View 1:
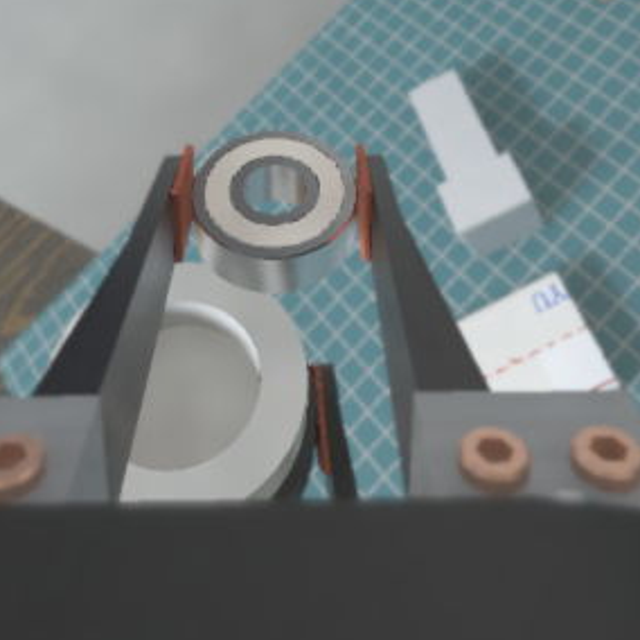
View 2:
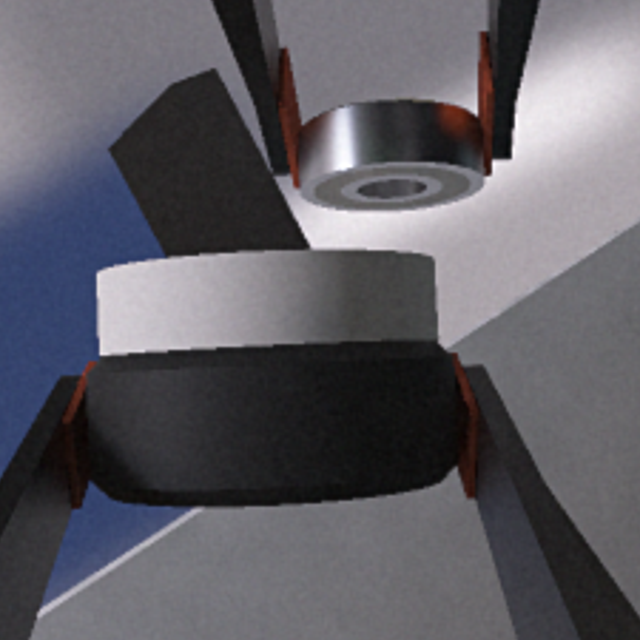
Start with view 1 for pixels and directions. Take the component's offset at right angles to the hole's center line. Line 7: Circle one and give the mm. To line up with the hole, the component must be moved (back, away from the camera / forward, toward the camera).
Forward, toward the camera, 16 mm
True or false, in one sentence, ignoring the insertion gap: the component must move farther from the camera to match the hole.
False, it must not move farther from the camera.
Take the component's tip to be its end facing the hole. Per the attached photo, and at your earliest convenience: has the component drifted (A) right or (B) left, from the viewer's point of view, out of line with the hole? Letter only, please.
A
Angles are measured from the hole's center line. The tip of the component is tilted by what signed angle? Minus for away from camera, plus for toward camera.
+6°
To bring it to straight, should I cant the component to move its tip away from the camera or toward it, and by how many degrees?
Tip away from the camera, 6°
